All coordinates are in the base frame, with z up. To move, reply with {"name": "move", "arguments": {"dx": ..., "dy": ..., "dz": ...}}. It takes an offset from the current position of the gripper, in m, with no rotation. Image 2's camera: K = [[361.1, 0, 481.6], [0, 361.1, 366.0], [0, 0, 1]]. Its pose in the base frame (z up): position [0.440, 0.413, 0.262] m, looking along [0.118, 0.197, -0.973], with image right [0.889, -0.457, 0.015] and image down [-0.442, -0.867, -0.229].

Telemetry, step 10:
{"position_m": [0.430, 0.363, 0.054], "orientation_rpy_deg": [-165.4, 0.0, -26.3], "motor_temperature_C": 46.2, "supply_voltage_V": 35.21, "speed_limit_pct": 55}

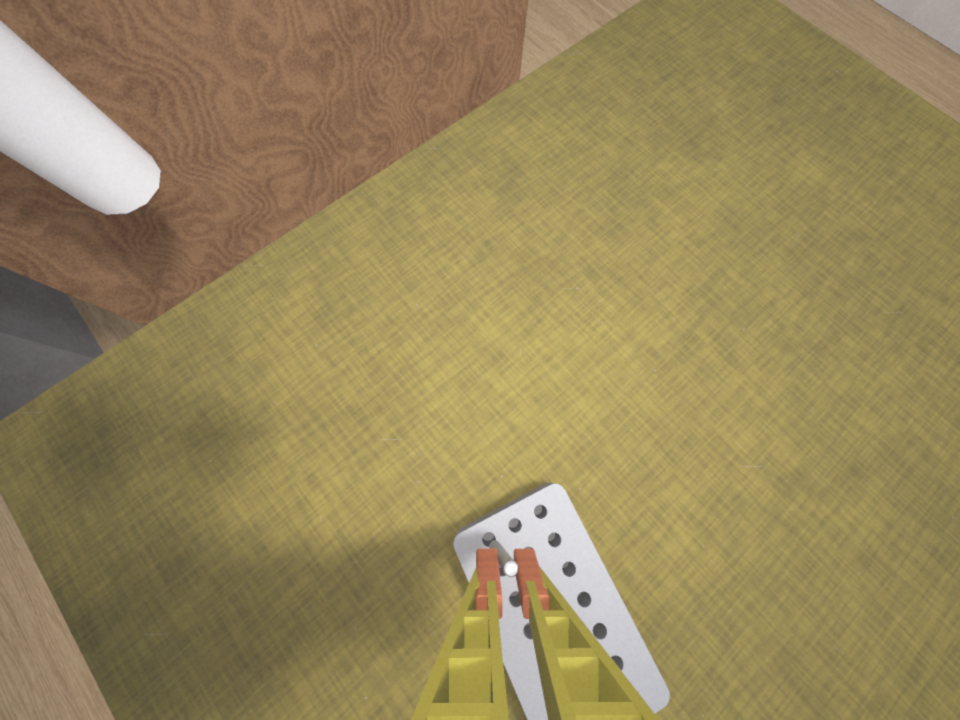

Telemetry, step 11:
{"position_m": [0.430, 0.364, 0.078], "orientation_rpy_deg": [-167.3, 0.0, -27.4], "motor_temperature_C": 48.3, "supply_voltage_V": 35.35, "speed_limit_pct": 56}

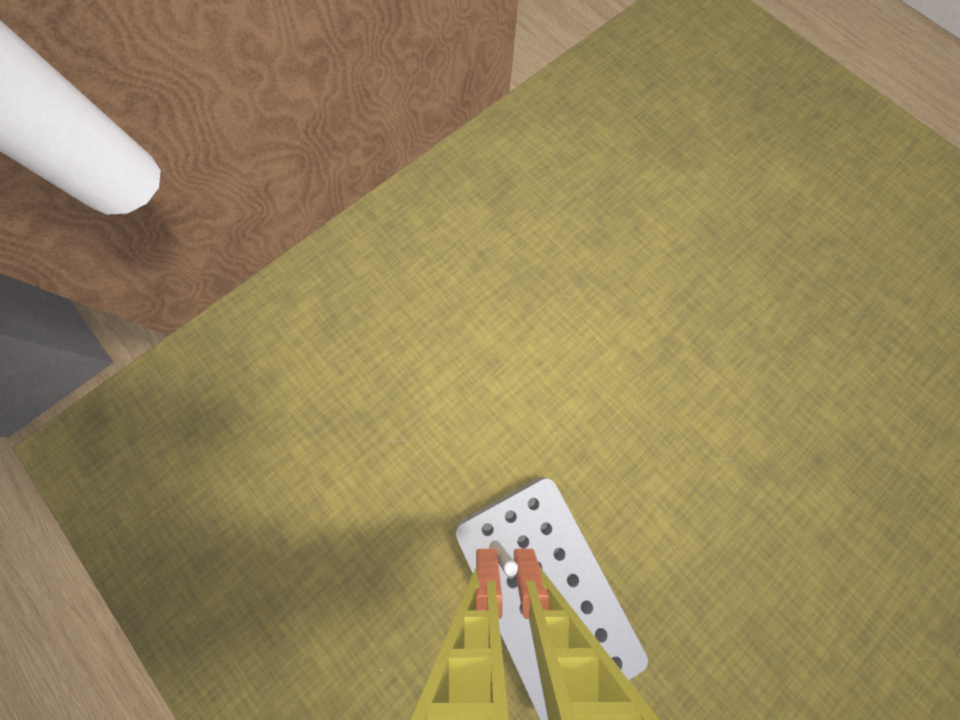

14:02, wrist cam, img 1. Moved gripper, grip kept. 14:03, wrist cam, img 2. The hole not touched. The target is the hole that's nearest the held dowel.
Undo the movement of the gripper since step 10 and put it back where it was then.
{"name": "move", "arguments": {"dx": 0.000, "dy": -0.001, "dz": -0.024}}

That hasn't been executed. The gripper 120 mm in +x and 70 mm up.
{"name": "move", "arguments": {"dx": 0.120, "dy": 0.000, "dz": 0.070}}
